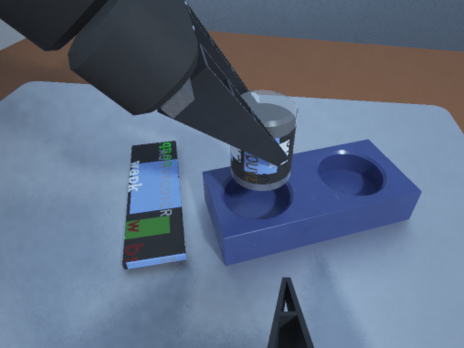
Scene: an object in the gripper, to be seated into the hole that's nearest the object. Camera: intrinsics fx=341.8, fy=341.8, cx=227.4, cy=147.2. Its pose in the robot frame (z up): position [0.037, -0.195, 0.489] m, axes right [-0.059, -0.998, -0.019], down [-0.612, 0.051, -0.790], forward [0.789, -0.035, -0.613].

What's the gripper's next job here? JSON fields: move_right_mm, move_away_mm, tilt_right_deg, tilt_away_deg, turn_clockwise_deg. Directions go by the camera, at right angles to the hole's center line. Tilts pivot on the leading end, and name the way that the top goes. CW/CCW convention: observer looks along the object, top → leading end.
{"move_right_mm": -1.6, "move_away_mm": -0.5, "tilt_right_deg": 0, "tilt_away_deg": 0, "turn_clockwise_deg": 0}
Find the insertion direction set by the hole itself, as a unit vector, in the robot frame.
[0.00, 0.00, -1.00]
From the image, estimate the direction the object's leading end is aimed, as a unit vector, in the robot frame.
[0.00, 0.00, -1.00]
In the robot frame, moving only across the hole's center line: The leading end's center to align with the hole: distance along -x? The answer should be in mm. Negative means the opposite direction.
0
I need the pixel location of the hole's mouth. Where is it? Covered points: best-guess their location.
(256, 191)
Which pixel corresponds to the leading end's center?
(260, 172)
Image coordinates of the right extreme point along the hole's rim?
(290, 193)
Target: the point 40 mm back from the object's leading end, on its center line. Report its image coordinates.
(263, 116)
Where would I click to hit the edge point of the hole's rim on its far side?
(258, 169)
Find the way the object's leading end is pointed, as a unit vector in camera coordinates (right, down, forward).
[0.02, 0.79, 0.61]
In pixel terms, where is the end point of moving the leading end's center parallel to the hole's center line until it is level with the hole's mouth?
(259, 191)
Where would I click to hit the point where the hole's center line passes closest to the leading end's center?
(257, 172)
